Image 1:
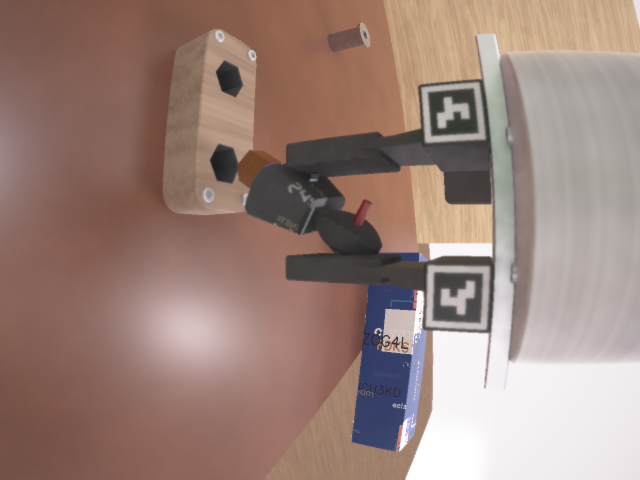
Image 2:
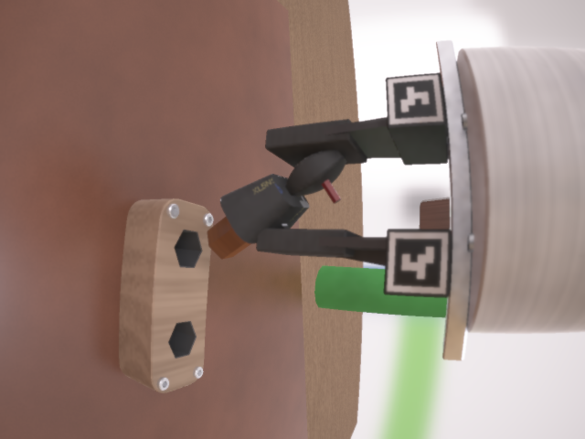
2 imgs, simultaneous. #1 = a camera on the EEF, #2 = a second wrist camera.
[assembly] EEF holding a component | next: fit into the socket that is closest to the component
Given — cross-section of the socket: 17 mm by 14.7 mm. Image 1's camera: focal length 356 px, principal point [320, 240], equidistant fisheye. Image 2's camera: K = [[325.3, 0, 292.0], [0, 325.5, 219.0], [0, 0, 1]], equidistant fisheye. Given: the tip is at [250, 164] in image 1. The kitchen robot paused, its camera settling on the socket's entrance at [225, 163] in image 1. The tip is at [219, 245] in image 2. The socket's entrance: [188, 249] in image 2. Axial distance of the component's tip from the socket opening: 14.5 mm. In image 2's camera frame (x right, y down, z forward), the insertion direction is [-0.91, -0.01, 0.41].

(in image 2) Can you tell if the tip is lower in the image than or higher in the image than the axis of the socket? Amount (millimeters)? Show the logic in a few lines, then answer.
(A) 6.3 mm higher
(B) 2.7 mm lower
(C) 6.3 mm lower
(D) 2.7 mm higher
Tip at [219, 245], socket at [188, 249]
Gap along the axis ≈ 14.5 mm
Pushed straight in, it lands at [191, 243]
Its miss has a component of 6.4 px toward the top of the picture
Scale that way ≈ 2.41 px/mm
Offset = 6.4 / 2.41 = 2.7 mm
Answer: D
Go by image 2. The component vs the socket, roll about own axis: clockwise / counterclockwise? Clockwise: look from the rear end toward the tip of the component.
Counterclockwise
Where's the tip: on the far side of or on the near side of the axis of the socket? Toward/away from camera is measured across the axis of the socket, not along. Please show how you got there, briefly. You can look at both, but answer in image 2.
Image 2: tip at [219, 245], socket at [188, 249]
Image 1: tip at [250, 164], socket at [225, 163]
Let g be the gap along the axis, d the offset away from image 2's camera, and s the offset downward in image 2
s ≈ -2.6 mm
In image 2 it looks 11.7 mm out along the axis: 0.74 g + 0.67 d + 0.01 s = 11.7
In image 1 it looks 9.1 mm out along the axis: 0.73 g - 0.66 d + 0.18 s = 9.1
Solving: g = 14.5 mm, d = 1.5 mm
Answer: Far side
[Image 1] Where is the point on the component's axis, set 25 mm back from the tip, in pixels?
[297, 197]
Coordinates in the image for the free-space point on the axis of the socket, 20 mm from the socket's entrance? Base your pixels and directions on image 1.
[263, 156]
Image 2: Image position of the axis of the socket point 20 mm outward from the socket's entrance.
[227, 252]
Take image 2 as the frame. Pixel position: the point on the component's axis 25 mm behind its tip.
[267, 209]
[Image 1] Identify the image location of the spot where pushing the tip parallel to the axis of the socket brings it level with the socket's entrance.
[222, 169]
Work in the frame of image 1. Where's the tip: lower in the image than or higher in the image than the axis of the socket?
Lower
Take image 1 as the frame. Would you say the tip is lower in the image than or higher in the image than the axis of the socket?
Lower
